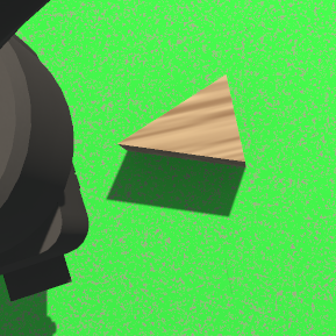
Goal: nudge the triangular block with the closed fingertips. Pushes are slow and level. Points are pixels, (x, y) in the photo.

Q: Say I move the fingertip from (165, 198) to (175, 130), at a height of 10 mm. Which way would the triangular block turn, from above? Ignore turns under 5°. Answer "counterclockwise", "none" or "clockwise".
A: clockwise
